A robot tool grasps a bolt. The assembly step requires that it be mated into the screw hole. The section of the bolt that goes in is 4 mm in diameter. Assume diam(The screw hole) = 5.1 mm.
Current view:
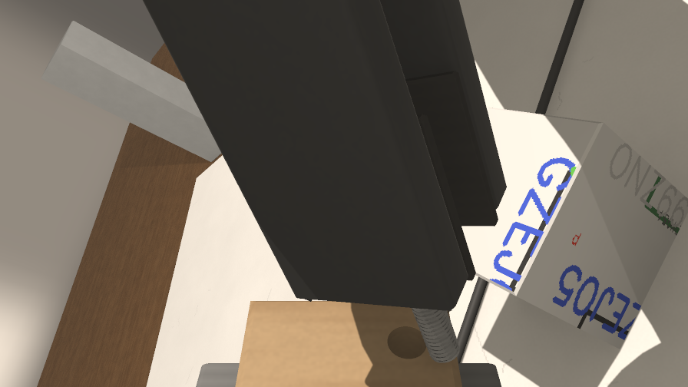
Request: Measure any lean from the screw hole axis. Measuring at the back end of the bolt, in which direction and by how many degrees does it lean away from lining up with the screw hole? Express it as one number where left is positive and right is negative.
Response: +21°
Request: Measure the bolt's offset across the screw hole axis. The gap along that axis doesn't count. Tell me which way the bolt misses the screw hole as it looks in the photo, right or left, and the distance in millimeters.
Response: Right, 5.0 millimeters
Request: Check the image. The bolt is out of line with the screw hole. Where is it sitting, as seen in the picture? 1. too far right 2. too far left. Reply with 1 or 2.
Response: 1
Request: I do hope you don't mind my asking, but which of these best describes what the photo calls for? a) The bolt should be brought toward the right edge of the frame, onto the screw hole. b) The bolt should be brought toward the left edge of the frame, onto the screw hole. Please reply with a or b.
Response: b
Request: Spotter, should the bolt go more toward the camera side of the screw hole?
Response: No
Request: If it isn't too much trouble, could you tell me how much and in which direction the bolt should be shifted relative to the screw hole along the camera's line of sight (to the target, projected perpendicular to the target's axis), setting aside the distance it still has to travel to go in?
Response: 1.0 mm away from the camera
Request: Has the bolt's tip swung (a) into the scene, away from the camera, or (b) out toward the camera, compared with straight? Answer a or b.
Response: b
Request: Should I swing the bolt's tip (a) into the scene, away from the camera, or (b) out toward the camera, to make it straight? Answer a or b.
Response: a
